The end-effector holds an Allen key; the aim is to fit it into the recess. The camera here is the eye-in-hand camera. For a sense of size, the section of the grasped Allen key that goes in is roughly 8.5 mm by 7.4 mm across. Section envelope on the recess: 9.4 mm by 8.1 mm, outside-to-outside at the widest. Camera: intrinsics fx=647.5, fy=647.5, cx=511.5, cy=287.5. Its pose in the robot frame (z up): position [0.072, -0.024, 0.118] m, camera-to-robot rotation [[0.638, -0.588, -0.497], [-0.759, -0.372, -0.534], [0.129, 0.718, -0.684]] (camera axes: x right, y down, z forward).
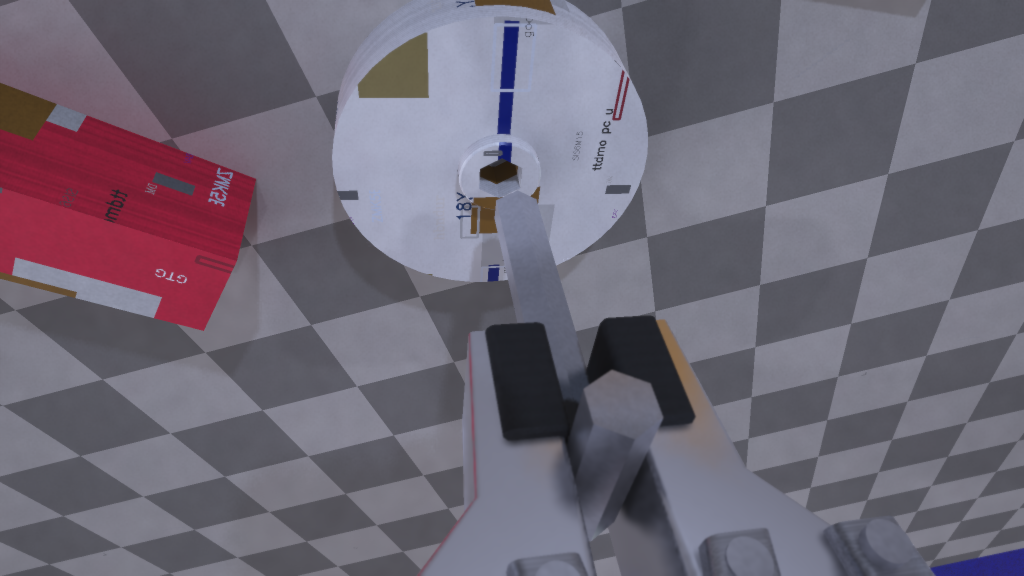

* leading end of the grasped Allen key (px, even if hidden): [514, 207]
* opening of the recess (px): [500, 178]
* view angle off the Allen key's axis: 40°
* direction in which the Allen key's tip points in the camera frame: [-0.16, -0.72, 0.68]
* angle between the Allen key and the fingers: 0°
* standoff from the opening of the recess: 9 mm
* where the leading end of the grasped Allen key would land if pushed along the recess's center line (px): [508, 178]
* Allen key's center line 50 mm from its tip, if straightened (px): [565, 448]

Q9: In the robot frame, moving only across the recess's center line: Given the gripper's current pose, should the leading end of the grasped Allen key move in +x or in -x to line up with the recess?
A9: -x

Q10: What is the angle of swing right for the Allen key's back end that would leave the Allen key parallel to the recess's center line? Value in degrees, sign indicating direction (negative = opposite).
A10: -2

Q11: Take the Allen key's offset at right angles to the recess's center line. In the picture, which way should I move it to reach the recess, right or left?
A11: left

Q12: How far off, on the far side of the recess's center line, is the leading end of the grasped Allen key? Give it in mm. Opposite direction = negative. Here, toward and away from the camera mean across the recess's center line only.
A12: 0

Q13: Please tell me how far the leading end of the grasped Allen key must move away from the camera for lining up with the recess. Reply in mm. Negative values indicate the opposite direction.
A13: 0

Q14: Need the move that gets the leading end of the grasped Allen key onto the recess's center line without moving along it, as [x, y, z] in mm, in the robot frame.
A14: [-0.9, 1.4, 0.0]

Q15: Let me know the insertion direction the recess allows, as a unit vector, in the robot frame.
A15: [0.00, 0.00, -1.00]
